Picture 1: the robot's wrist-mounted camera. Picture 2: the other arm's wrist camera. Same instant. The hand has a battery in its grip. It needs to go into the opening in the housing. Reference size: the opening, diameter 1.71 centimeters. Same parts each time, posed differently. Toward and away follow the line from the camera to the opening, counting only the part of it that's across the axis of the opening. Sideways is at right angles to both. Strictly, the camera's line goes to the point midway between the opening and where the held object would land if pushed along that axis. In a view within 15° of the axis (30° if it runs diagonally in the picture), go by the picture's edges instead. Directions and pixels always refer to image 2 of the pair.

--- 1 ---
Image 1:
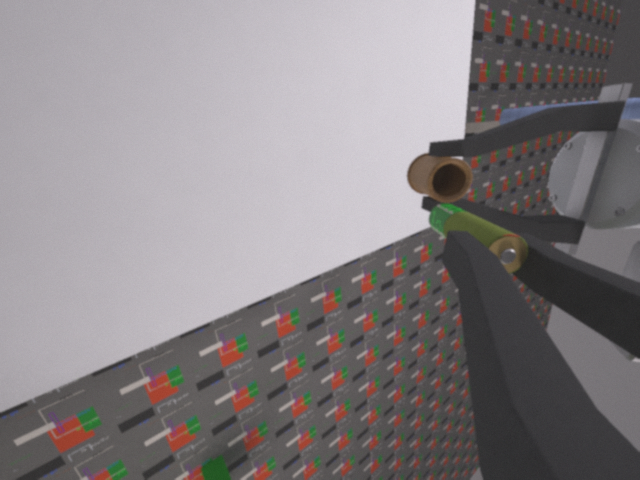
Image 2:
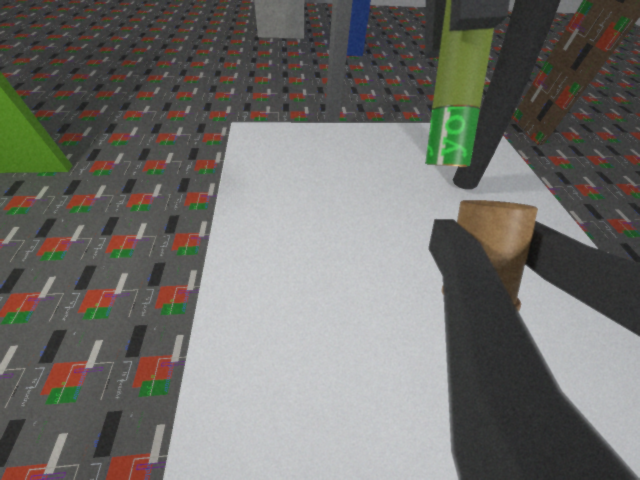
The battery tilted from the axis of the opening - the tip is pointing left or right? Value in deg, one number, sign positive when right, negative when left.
-0.5
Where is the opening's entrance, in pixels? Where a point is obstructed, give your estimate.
(497, 203)
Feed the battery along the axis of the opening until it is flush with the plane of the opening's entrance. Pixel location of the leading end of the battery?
(441, 199)

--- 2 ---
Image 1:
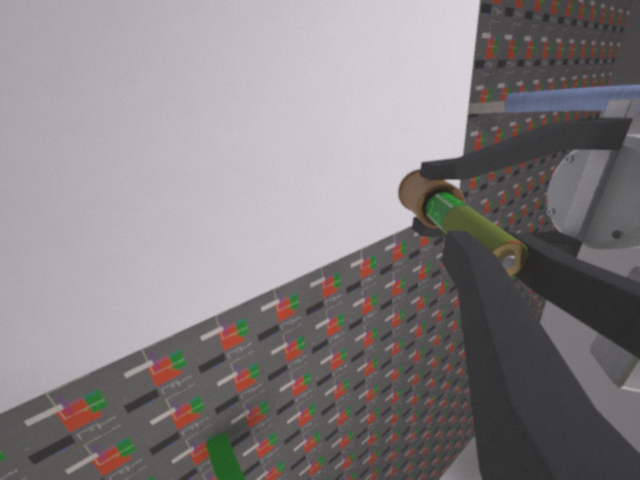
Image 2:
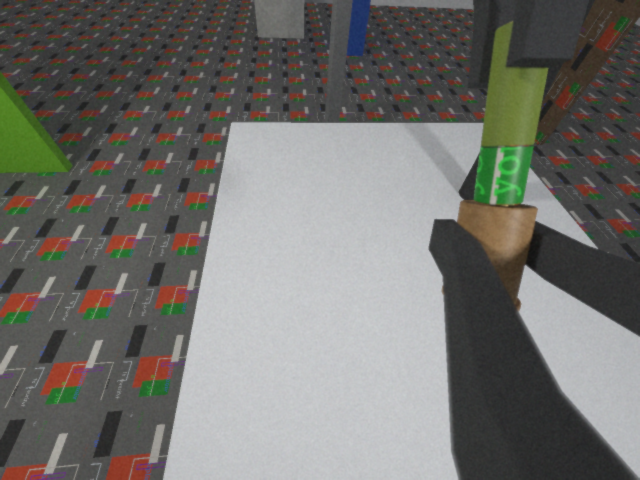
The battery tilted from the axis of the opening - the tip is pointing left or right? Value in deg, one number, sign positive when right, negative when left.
1.7
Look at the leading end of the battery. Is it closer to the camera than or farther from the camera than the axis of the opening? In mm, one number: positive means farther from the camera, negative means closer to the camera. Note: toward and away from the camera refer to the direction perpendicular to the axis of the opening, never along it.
0.3
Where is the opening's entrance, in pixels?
(497, 203)
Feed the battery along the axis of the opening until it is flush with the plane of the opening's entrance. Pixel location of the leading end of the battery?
(496, 203)

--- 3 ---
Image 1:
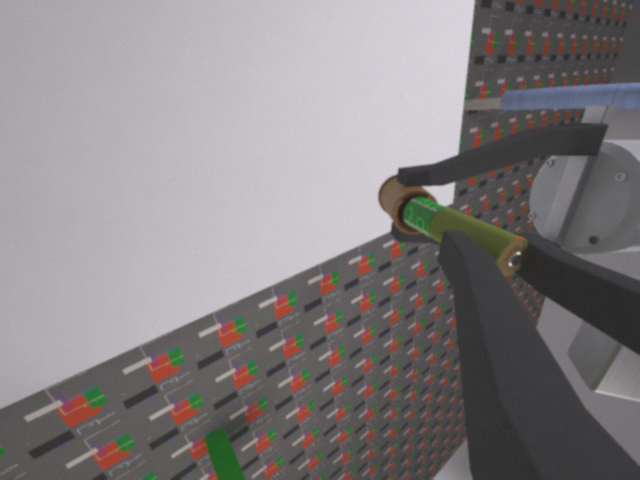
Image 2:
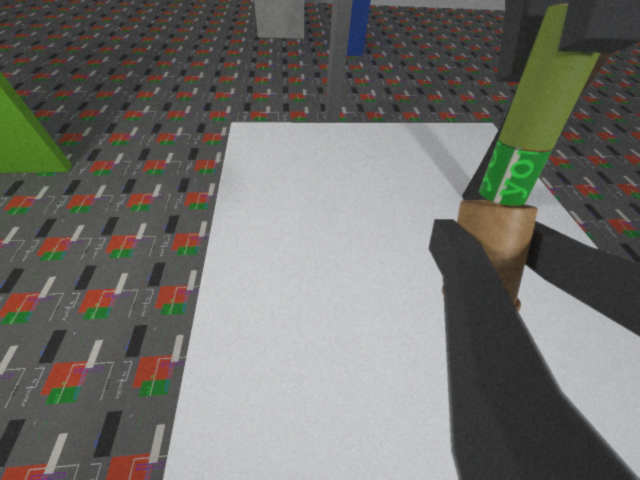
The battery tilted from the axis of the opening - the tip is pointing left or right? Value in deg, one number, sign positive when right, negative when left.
-10.2
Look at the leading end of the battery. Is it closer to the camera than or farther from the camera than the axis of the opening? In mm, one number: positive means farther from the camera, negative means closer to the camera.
1.6
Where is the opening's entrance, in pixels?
(497, 203)
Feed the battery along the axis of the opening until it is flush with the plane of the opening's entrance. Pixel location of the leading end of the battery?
(500, 203)
